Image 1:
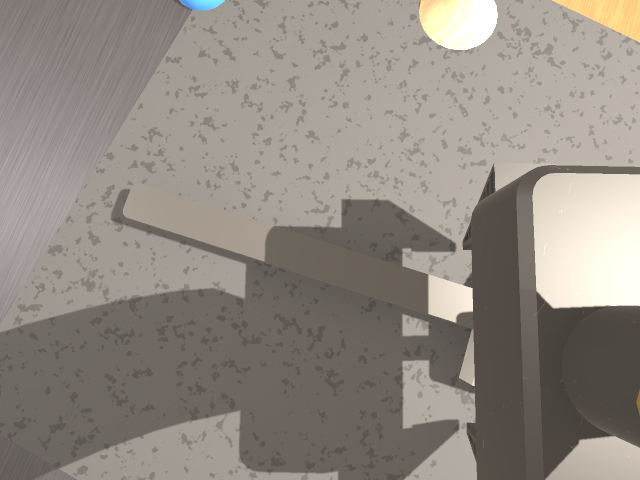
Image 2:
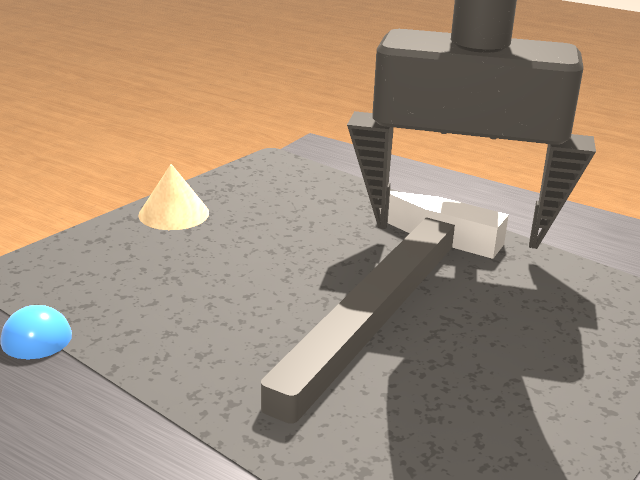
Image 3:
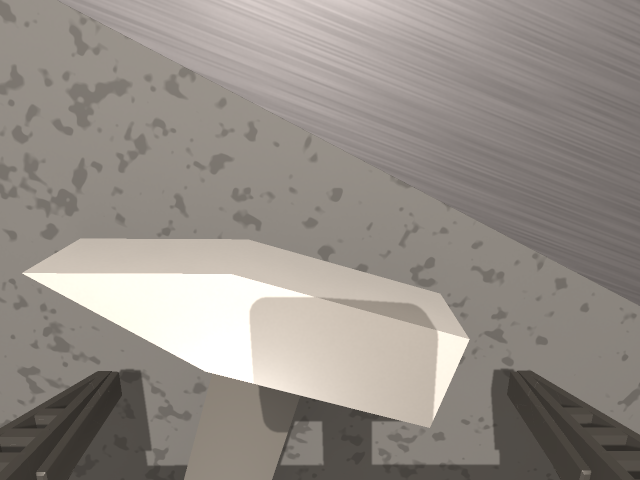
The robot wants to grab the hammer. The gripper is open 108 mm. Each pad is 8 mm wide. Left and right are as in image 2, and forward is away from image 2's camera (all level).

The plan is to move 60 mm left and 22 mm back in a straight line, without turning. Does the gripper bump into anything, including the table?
No.
